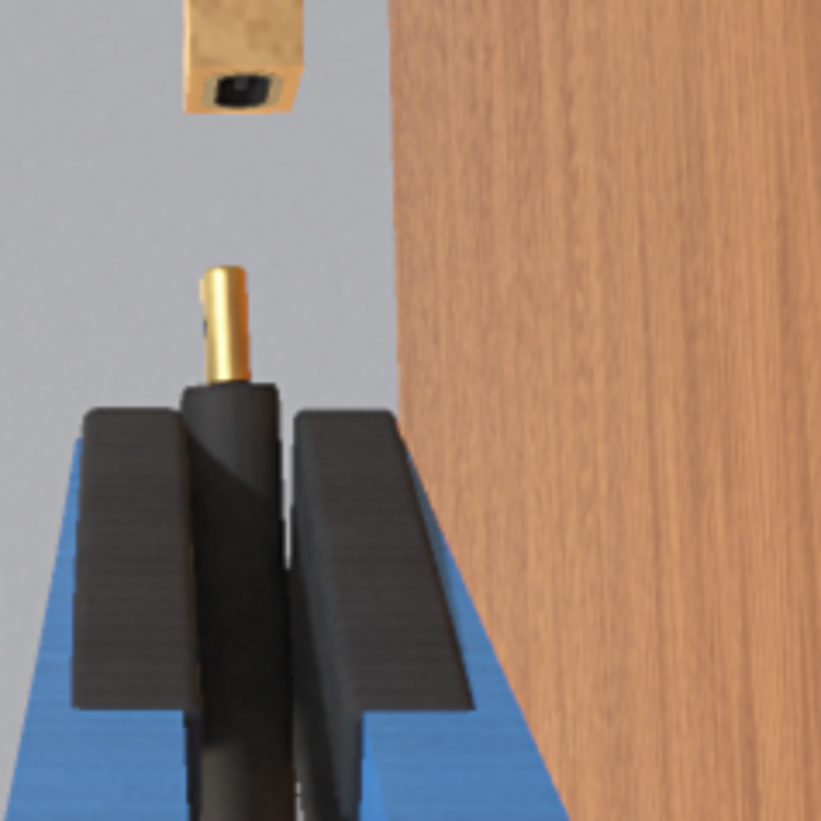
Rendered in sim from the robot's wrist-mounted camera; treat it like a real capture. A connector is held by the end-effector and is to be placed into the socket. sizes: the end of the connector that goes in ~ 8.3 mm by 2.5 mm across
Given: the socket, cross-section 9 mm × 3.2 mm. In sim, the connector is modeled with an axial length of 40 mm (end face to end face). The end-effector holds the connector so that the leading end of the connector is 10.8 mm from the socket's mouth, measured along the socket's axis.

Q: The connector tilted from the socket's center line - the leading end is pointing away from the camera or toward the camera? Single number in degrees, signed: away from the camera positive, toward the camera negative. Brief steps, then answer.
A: If it were straight, the connector would be seen about 81° from end-on
It's seen about 84° from end-on
Its tail end leans 84 - 81 = 3° away from the camera, so its leading end points toward the camera
So: -3
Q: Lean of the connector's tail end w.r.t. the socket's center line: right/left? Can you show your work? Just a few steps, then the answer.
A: Leading end at (223, 272)
30 mm back along its center line: (245, 765)
If it were straight, that would be at (227, 767)
The difference has a component of 18.2 px right
At about 16.55 px/mm, that's 18.2 / 16.55 = 1.1 mm
Its tail end leans asin(1.1 / 30) = 2° that way, so its leading end points left
So: Right
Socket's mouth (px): (242, 90)
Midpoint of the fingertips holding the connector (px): (236, 555)
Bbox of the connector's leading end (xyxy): [201, 265, 246, 279]
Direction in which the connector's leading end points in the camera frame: [-0.04, -1.00, 0.00]
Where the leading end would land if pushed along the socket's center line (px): (222, 96)
